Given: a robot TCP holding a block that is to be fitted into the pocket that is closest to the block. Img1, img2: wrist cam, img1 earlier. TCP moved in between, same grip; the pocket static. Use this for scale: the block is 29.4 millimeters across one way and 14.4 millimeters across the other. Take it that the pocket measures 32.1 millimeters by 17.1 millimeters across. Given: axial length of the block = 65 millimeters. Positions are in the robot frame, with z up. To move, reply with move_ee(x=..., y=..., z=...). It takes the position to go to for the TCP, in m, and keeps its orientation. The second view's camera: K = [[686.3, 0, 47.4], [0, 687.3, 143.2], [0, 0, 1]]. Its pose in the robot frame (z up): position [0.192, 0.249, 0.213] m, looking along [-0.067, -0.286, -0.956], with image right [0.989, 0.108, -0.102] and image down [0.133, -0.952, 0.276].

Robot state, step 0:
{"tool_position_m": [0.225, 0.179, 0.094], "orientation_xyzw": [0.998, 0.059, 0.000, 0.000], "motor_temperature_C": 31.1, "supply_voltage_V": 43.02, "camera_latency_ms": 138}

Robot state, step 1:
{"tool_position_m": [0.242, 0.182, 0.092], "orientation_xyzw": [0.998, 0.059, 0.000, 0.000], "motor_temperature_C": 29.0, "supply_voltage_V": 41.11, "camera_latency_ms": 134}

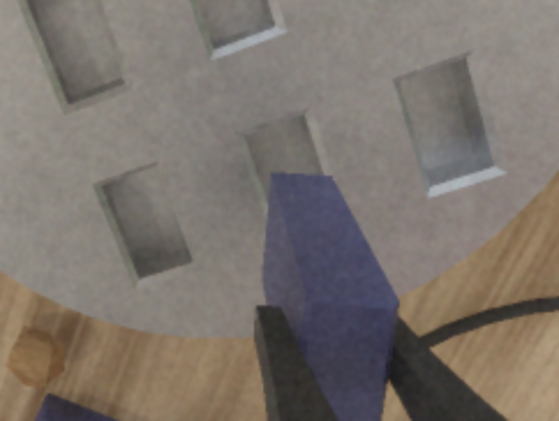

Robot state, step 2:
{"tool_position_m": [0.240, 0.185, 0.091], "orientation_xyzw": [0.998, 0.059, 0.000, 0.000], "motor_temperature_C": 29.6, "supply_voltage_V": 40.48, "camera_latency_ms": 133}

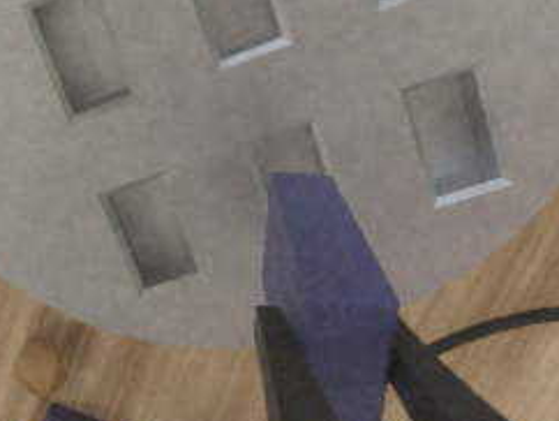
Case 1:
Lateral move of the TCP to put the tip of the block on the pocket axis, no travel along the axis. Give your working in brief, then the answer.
Now at [0.240, 0.185, 0.091]
Move by [0.005, 0.004, 0.000]
x: 0.240 + 0.005 = 0.245
y: 0.185 + 0.004 = 0.189
z: 0.091 + 0.000 = 0.091
Answer: move_ee(x=0.245, y=0.189, z=0.091)
